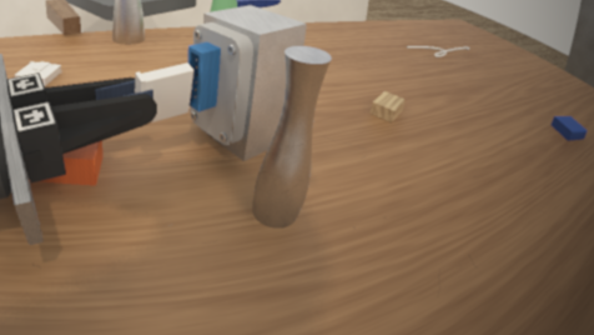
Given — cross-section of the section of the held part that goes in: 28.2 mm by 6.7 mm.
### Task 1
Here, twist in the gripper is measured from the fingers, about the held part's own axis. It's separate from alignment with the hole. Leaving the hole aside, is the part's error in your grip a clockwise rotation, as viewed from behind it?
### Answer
Yes

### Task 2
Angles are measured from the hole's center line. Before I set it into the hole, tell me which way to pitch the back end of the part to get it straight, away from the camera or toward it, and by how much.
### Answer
Toward the camera by 8°

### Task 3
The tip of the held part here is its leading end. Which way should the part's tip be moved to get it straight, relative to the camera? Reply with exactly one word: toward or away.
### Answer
away

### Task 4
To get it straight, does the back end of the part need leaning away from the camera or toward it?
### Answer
Toward the camera

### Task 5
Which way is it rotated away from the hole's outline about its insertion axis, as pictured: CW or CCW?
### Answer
CW

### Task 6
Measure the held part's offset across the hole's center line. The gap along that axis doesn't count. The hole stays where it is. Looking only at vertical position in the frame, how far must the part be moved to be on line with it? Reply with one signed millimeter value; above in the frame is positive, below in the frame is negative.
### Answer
+3.6 mm

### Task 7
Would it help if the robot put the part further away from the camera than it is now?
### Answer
No

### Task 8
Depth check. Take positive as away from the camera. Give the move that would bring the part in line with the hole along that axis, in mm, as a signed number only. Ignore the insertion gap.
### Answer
-2.6
